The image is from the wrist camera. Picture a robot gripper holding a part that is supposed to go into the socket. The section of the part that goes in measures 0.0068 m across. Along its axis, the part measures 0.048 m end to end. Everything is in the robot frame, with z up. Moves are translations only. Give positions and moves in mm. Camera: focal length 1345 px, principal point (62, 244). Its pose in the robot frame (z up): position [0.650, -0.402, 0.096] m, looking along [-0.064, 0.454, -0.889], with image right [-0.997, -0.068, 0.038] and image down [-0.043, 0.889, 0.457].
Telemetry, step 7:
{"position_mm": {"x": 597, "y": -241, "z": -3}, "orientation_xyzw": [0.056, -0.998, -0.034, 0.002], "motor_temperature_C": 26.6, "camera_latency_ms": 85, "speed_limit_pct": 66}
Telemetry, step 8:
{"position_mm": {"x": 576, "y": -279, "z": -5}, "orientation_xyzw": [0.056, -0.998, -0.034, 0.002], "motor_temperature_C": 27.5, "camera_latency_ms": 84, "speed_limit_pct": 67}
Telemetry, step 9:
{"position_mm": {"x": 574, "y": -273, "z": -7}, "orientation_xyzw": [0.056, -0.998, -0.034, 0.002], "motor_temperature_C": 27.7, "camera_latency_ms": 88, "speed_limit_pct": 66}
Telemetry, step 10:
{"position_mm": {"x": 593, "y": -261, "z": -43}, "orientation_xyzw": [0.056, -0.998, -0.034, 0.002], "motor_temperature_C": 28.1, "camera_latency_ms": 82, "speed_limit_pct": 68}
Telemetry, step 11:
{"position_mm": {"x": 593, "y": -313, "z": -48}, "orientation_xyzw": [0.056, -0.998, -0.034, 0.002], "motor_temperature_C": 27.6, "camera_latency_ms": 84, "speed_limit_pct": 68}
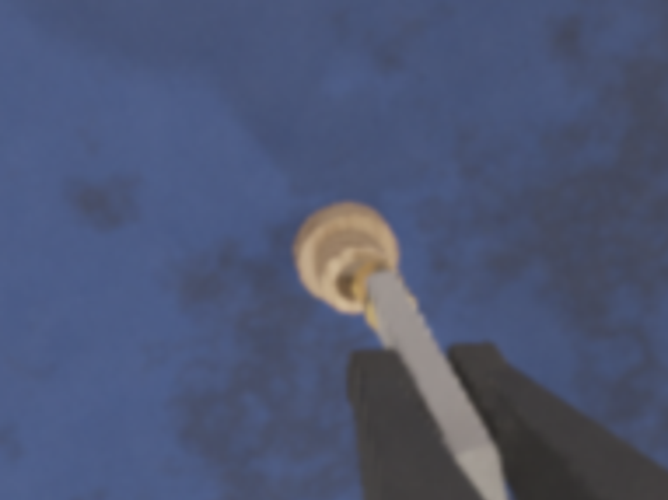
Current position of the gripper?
{"x": 593, "y": -313, "z": -48}
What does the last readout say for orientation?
[0.056, -0.998, -0.034, 0.002]
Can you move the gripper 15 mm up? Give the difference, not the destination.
{"x": 0, "y": 0, "z": 15}
